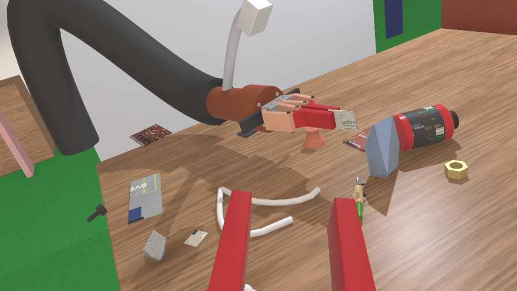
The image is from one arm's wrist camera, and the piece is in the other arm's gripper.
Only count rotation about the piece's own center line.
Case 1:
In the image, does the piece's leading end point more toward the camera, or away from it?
Toward
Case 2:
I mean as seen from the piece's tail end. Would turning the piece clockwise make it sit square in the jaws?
No
